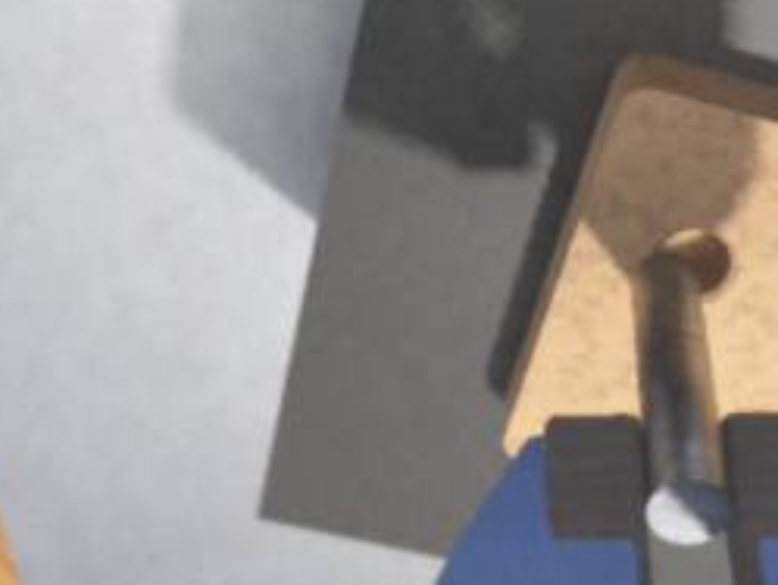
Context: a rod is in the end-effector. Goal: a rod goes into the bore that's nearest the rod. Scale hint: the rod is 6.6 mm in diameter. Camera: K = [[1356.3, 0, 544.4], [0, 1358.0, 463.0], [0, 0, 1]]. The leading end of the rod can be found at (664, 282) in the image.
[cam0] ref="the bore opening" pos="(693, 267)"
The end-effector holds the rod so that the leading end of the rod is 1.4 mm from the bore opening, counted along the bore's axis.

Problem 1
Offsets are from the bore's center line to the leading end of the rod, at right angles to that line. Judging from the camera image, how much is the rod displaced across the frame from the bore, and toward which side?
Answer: 3 mm toward the left
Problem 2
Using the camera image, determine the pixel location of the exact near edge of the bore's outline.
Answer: (689, 233)
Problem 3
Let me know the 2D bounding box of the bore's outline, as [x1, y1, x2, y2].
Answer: [654, 233, 732, 300]
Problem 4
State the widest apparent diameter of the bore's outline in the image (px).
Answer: 78
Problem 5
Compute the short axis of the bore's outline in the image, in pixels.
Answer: 66
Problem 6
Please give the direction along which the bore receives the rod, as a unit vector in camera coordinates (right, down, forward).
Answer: [0.01, -0.63, 0.78]
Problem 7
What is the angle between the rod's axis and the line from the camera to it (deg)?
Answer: 32
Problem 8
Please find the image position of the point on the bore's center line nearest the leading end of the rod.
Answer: (694, 275)
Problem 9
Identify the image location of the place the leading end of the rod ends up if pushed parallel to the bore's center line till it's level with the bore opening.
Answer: (663, 274)
